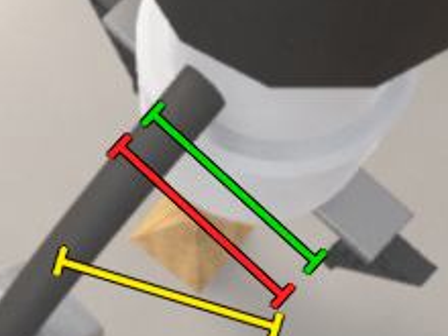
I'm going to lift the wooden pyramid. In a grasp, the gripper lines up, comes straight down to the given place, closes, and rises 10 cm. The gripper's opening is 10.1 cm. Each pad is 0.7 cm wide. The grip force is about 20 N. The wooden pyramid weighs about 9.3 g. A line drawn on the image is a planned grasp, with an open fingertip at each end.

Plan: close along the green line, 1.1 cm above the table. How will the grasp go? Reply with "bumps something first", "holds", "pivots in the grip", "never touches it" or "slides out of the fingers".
never touches it
